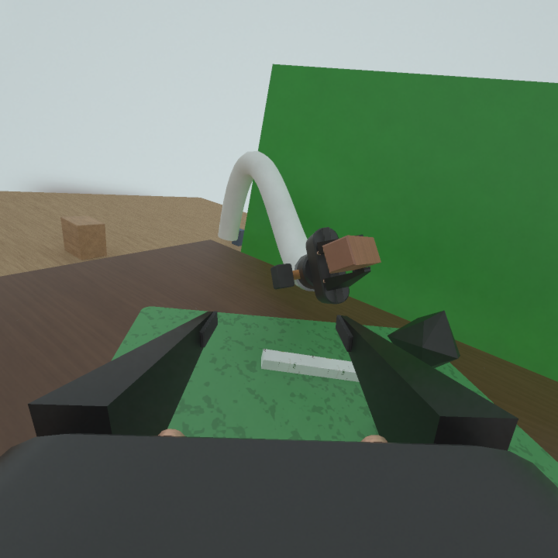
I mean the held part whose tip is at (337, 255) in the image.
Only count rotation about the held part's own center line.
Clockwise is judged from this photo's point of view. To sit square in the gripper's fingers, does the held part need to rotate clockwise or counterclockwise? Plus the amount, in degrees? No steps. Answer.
5° clockwise
